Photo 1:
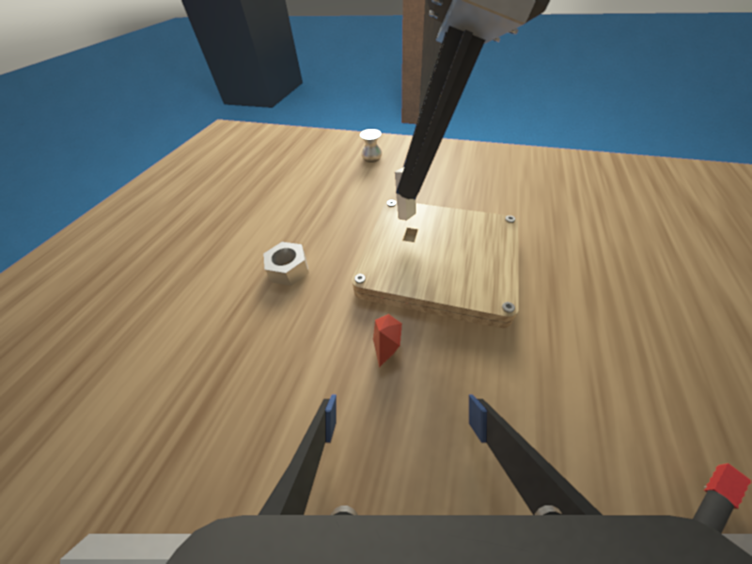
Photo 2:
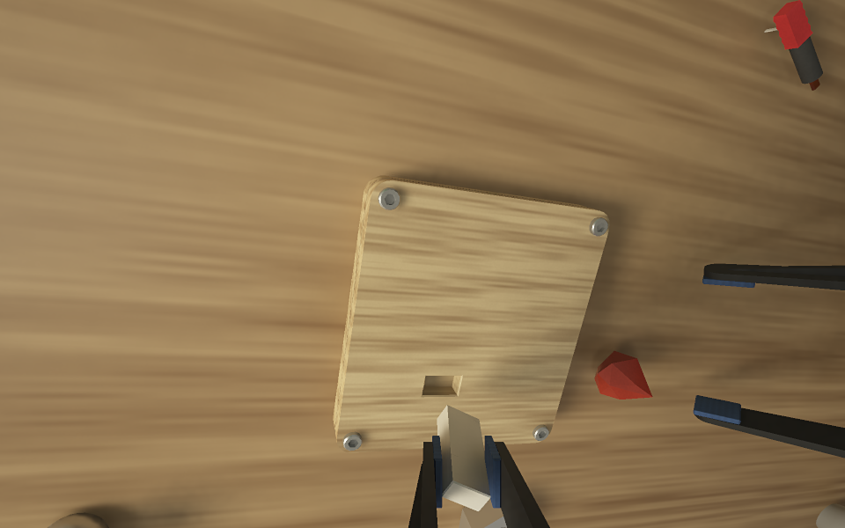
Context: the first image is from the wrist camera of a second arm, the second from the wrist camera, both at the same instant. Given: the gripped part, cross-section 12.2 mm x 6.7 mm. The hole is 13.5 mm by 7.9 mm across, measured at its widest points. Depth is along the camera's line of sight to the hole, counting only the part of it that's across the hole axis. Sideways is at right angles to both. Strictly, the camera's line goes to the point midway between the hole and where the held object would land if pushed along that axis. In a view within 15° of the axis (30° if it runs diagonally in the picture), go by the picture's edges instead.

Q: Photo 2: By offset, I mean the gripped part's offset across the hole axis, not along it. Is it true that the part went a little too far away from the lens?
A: Yes
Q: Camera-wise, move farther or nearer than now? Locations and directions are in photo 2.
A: Nearer
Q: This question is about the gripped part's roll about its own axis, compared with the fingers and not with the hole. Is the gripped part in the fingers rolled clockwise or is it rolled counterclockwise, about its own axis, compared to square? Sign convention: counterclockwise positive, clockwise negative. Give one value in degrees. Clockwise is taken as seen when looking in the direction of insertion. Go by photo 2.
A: -29
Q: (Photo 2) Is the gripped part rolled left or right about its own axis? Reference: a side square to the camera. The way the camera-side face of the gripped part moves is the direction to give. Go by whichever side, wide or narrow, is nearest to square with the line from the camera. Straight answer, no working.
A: Right
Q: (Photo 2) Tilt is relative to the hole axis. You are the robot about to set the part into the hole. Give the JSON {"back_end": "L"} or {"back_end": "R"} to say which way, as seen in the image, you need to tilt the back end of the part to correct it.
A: {"back_end": "R"}
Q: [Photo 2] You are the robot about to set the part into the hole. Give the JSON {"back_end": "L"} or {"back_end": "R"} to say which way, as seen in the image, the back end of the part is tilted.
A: {"back_end": "L"}
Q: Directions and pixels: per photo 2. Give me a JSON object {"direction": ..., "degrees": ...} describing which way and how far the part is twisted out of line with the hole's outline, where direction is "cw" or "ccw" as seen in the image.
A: {"direction": "cw", "degrees": 18}
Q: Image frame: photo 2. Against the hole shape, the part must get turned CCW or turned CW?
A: CCW
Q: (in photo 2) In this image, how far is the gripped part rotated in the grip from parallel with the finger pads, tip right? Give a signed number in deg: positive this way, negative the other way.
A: 0
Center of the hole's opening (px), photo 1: [410, 234]
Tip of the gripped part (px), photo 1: [407, 216]
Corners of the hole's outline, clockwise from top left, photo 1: [407, 227], [418, 229], [414, 242], [402, 240]
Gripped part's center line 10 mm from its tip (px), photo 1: [406, 201]
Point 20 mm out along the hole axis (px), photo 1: [411, 211]
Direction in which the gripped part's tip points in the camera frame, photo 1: [0.11, 0.83, 0.55]
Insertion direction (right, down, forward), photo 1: [0.05, 0.63, 0.77]
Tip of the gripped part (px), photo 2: [458, 418]
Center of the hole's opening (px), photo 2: [442, 386]
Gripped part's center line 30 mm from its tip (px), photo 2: [466, 497]
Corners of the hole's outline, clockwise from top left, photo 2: [426, 376], [461, 376], [457, 395], [422, 395]
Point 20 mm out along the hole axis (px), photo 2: [462, 420]
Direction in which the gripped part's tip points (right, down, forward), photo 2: [0.00, -0.40, 0.92]
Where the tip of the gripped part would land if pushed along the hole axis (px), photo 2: [442, 392]
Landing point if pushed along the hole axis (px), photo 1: [406, 234]
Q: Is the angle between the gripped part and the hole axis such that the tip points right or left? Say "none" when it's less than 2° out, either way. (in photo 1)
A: Right
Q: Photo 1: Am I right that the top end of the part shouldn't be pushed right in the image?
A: No
